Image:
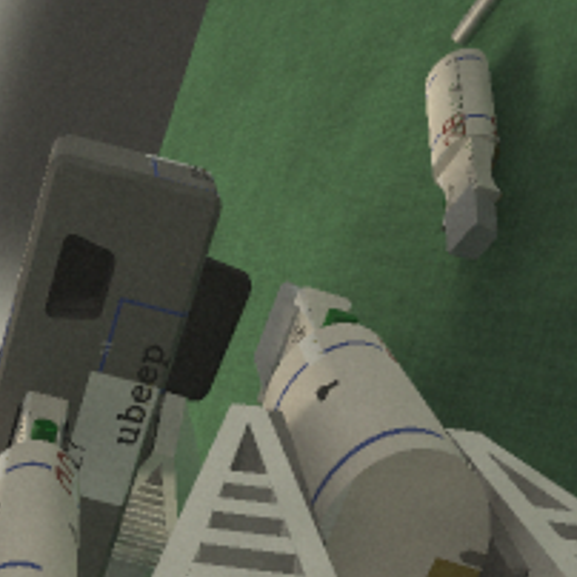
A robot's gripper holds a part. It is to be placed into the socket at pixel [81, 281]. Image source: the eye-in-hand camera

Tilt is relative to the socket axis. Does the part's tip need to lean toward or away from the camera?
It needs to lean toward the camera.
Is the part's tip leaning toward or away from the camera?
It's leaning away from the camera.
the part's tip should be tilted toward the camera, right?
yes
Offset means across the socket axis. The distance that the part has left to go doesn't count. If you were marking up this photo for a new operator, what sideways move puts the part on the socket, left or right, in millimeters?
Left, 30 mm
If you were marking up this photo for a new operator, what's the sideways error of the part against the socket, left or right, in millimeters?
Right, 30 mm
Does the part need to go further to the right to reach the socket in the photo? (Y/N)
N
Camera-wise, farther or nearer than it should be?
Farther
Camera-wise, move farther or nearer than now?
Nearer
